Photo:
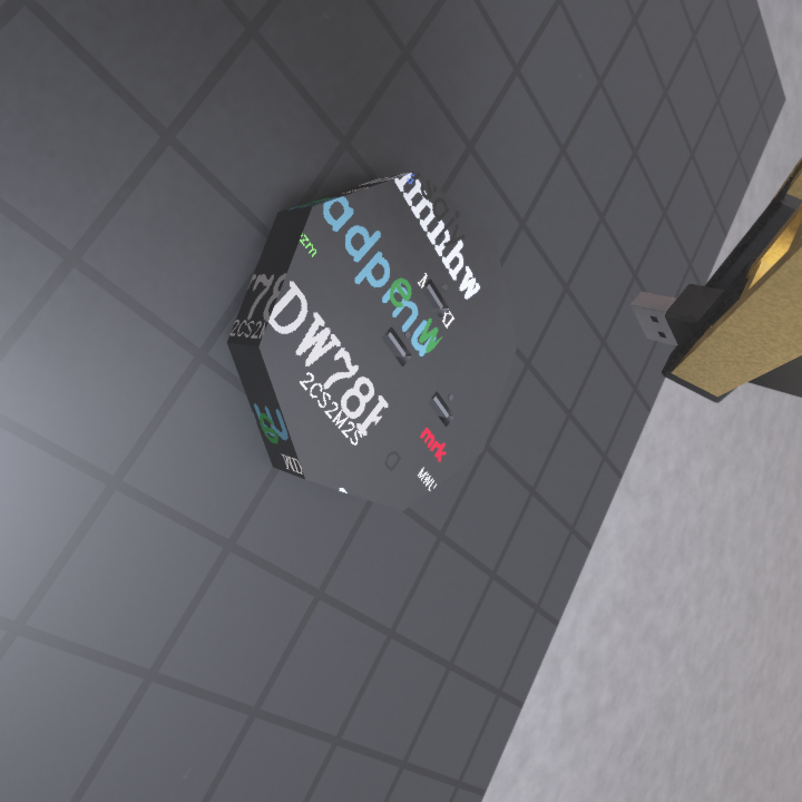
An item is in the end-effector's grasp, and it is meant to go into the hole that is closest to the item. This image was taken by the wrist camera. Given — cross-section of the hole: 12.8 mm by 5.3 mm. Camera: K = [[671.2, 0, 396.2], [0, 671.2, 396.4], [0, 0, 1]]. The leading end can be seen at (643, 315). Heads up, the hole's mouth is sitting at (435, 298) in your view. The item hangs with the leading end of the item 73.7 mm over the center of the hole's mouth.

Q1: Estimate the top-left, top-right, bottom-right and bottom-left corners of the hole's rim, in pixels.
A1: (430, 277), (448, 307), (440, 318), (421, 289)
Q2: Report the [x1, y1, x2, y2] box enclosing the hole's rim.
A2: [421, 277, 448, 318]
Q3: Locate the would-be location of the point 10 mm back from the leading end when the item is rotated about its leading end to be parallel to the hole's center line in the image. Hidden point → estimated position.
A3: (685, 316)
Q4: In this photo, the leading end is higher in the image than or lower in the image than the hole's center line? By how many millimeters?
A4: 3 mm lower
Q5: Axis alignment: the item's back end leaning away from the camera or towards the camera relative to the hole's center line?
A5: towards
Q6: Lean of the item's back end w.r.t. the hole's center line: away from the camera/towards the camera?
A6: towards
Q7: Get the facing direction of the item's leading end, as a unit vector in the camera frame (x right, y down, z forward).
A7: [-0.52, -0.28, 0.80]
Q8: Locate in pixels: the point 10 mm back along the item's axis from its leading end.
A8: (680, 323)
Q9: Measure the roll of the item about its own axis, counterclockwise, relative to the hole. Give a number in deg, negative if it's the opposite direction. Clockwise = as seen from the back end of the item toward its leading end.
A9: 4
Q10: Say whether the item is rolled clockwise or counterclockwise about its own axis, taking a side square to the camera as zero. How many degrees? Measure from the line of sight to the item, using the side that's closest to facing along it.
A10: 35° clockwise
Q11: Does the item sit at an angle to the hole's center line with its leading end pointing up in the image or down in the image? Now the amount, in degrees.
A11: 9° up
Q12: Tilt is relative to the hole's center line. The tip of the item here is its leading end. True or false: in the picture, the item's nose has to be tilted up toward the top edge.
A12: False
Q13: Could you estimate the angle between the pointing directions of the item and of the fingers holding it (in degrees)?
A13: 51
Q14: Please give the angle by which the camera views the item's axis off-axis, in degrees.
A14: 53
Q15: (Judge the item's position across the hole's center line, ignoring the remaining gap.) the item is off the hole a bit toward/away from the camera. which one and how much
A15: toward, 3 mm
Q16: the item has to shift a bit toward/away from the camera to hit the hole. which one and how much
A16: away, 3 mm
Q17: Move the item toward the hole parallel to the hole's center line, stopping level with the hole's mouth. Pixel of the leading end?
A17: (427, 308)
